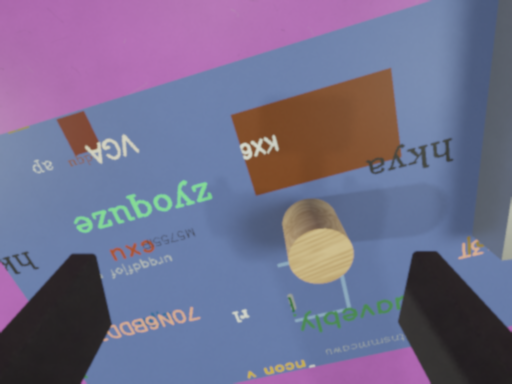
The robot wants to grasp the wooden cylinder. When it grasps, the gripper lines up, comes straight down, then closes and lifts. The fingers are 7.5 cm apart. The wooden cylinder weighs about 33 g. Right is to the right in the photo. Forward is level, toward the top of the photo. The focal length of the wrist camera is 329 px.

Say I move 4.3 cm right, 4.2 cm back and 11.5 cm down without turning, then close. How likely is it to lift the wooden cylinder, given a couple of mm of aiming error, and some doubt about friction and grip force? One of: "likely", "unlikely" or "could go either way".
could go either way
